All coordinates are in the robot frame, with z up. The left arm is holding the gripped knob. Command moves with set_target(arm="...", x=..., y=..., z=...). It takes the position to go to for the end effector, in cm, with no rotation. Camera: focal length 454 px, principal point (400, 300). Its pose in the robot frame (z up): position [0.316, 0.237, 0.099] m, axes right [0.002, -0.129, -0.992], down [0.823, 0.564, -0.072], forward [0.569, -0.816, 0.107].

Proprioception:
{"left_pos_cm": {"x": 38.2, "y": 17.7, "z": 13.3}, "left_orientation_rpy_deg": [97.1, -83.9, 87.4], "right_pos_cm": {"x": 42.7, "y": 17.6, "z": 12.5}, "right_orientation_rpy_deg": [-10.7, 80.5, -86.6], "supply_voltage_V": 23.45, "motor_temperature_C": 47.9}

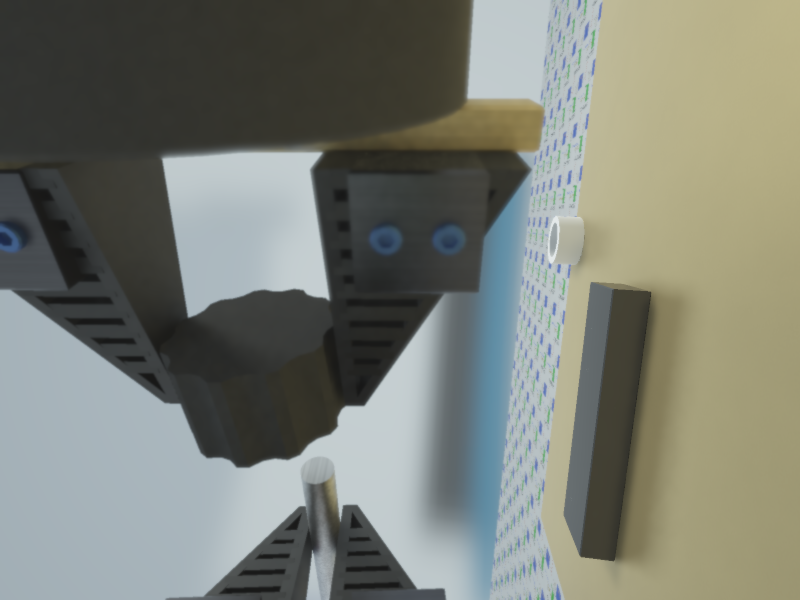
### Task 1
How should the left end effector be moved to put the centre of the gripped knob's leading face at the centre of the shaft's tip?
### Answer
set_target(arm="left", x=39.9, y=17.8, z=12.5)

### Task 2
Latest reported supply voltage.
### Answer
23.45 V
